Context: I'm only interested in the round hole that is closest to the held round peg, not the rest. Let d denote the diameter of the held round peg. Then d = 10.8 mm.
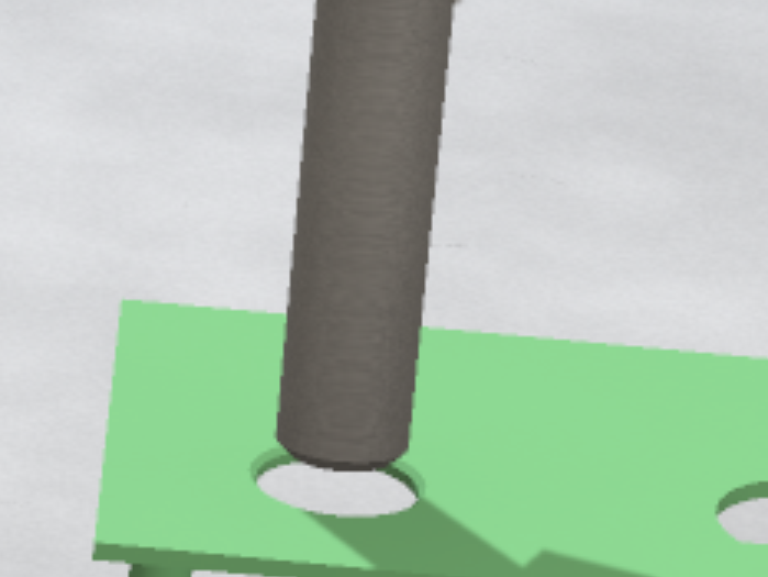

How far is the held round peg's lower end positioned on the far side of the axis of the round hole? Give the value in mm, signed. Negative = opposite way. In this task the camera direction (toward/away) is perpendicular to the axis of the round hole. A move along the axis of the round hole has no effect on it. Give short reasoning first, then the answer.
Lower end at (340, 455), round hole at (337, 478)
Gap along the axis ≈ 2.6 mm
Pushed straight in, it lands at (337, 484)
Its miss has a component of 5.5 px to the near side
Scale that way ≈ 5.0 px/mm
Offset = 5.5 / 5.0 = 1.1 mm
Answer: -1.1

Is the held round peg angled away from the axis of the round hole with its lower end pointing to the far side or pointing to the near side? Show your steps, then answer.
If it were straight, the held round peg would be seen about 66° from end-on
It's seen about 72° from end-on
Its rear end leans 72 - 66 = 6° to the far side, so its lower end points to the near side
Answer: near side
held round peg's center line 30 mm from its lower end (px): (375, 97)
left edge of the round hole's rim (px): (256, 469)
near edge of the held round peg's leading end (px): (338, 471)
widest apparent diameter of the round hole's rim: 163 px
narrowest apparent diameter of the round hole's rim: 66 px
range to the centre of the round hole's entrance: 38.1 cm
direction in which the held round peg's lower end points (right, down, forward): [-0.05, 0.94, 0.33]
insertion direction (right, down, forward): [-0.06, 0.90, 0.42]
